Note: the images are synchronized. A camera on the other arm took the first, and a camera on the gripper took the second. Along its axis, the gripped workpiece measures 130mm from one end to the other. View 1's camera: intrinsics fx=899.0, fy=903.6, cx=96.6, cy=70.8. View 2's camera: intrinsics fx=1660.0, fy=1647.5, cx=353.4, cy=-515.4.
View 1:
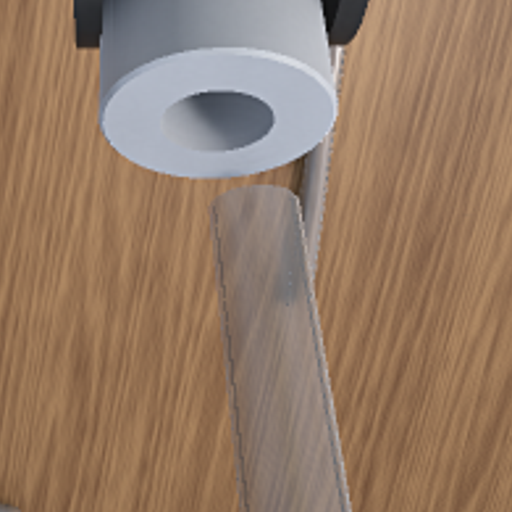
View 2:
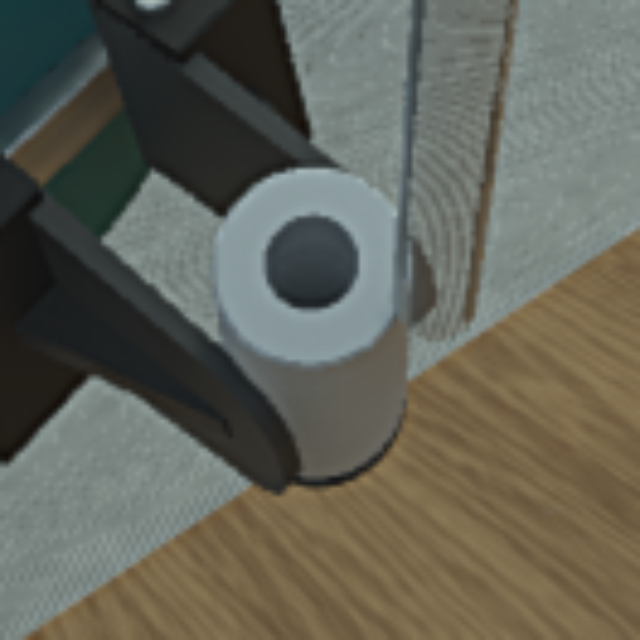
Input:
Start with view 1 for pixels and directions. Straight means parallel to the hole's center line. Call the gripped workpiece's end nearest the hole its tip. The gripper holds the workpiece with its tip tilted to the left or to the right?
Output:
The tip is tilted to the left.
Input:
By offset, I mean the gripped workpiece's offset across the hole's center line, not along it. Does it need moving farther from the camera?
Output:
No.
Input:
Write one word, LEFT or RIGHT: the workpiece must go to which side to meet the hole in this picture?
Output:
LEFT
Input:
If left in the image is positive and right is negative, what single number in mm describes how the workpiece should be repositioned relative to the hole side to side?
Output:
+2.8 mm
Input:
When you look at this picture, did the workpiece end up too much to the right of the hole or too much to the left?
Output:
right
